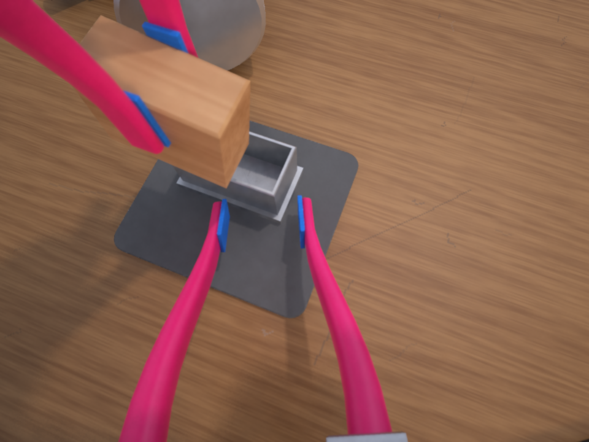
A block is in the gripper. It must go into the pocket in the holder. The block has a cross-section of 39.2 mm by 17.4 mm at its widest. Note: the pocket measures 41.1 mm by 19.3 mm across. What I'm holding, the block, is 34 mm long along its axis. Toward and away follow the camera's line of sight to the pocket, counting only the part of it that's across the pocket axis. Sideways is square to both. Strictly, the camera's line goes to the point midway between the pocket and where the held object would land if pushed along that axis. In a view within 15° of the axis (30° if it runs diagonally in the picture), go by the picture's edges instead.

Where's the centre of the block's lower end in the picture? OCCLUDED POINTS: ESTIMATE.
[182, 142]
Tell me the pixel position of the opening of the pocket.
[231, 152]
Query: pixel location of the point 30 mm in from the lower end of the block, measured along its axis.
[162, 85]
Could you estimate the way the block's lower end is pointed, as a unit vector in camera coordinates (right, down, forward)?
[-0.13, 0.26, 0.96]
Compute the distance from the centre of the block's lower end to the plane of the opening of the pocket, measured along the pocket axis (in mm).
18 mm
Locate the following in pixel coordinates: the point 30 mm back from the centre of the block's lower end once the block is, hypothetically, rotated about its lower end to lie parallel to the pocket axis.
[143, 76]
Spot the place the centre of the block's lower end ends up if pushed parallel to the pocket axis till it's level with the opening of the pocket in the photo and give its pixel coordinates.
[197, 168]
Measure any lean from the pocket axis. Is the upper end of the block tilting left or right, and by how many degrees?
Right, 6 degrees
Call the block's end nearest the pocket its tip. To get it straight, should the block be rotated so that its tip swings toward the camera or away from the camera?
Toward the camera
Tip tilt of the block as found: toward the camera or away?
As found, the tip is tilted 8° away from the camera.
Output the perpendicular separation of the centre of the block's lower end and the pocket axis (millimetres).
14 mm
